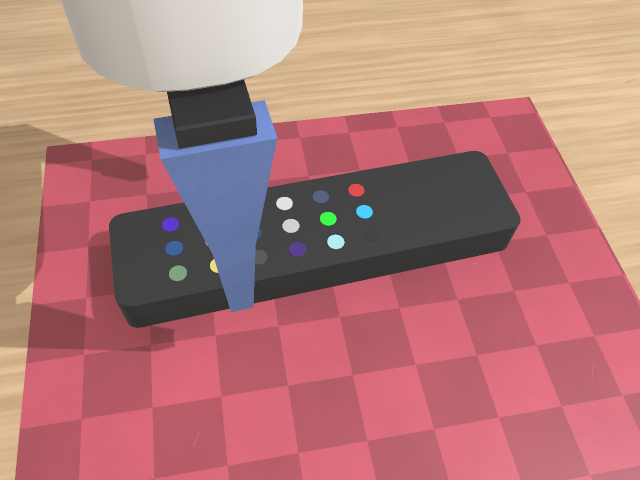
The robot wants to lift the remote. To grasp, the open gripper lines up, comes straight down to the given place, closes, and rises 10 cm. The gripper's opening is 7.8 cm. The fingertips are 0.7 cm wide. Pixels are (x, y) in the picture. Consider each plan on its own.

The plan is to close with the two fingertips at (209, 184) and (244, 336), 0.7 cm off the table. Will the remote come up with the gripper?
Yes.

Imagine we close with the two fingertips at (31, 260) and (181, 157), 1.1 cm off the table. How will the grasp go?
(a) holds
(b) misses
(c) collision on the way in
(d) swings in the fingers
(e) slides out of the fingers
b

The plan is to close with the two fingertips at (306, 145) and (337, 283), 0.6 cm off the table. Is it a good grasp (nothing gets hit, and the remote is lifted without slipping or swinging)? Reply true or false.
true

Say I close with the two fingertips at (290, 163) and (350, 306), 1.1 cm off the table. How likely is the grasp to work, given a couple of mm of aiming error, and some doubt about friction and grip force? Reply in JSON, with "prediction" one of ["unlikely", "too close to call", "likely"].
{"prediction": "likely"}

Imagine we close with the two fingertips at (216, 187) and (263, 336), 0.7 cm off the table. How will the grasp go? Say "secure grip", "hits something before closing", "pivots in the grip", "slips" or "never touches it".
secure grip

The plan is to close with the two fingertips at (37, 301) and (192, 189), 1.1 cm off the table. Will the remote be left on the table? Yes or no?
Yes

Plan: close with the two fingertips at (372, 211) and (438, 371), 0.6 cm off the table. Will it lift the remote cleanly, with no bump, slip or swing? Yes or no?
No

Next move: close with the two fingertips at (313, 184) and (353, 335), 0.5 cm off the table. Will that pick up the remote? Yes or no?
Yes

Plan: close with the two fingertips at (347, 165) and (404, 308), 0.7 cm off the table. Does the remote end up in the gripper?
Yes
